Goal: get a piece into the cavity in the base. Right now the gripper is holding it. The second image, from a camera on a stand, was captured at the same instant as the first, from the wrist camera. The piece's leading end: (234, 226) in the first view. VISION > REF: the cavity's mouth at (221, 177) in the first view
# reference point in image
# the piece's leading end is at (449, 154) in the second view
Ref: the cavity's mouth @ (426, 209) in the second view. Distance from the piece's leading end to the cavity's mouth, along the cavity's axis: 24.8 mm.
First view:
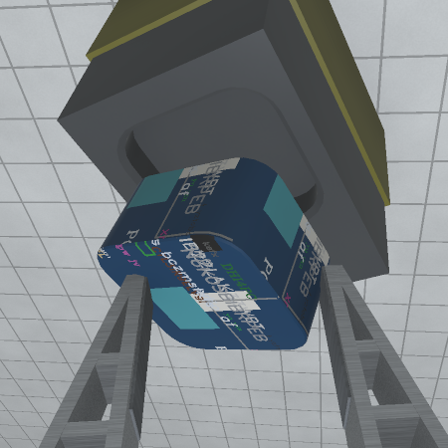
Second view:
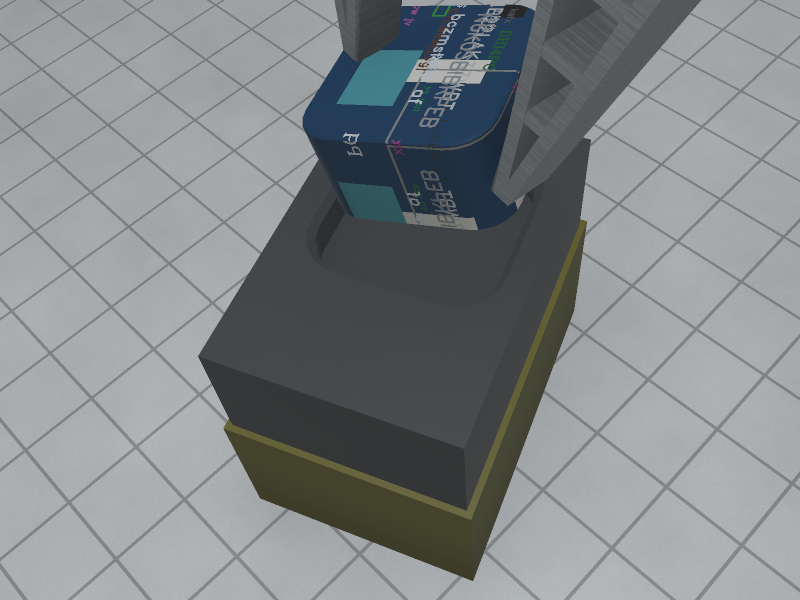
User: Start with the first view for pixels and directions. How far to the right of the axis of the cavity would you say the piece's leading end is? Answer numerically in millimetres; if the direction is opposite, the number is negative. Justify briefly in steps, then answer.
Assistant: Leading end at (234, 226), cavity at (221, 177)
Gap along the axis ≈ 24.8 mm
Pushed straight in, it lands at (244, 171)
Its miss has a component of 20.8 px right
Scale that way ≈ 3.15 px/mm
Offset = 20.8 / 3.15 = 6.6 mm
=> 6.6

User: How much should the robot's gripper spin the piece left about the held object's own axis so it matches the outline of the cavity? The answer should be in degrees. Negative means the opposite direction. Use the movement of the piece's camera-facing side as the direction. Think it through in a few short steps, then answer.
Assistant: Across its leading end, its midline runs from (190, 167) to (271, 276)
Matched to the cavity, that would run from (192, 167) to (270, 276)
So it's rolled about 1° left
=> -1

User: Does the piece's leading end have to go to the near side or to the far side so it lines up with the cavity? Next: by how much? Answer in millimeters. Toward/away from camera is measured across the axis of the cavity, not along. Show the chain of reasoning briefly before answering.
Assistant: The first view: leading end at (234, 226), cavity at (221, 177)
The second view: leading end at (449, 154), cavity at (426, 209)
Let g be the gap along the axis, d the offset away from the first view's camera, and s the offset to the right in the first view
s ≈ 6.6 mm
In the first view it looks 12.9 mm out along the axis: 0.65 g + 0.76 d - 0.02 s = 12.9
In the second view it looks 12.8 mm out along the axis: 0.64 g - 0.35 d - 0.68 s = 12.8
Solving: g = 24.8 mm, d = -4.1 mm
=> far side, 4.1 mm

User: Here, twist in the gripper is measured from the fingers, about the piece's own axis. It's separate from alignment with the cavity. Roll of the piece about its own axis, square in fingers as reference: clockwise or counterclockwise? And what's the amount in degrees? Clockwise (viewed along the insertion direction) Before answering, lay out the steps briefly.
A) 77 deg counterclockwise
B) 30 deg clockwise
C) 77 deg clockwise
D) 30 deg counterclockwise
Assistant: Across its leading end, its midline runs from (190, 167) to (271, 276)
Square in the fingers, that would run from (231, 168) to (236, 272)
So it's rolled about 30° counterclockwise
=> D

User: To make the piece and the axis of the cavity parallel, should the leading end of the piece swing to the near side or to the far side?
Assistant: far side

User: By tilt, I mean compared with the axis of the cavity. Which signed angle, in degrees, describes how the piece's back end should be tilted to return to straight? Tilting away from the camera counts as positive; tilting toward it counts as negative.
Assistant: -8°
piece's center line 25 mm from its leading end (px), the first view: (203, 296)
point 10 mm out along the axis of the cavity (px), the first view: (217, 197)
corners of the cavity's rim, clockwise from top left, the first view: (108, 141), (256, 81), (328, 210), (195, 249)
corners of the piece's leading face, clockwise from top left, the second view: (401, 89), (566, 94), (507, 233), (330, 215)
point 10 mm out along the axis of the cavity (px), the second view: (424, 184)
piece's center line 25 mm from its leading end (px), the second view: (421, 74)
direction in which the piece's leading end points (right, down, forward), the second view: [0.29, 0.61, 0.74]
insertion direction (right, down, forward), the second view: [0.08, 0.56, 0.82]
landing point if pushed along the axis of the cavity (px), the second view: (452, 218)

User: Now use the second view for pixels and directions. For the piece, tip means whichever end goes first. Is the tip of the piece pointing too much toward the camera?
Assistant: Yes
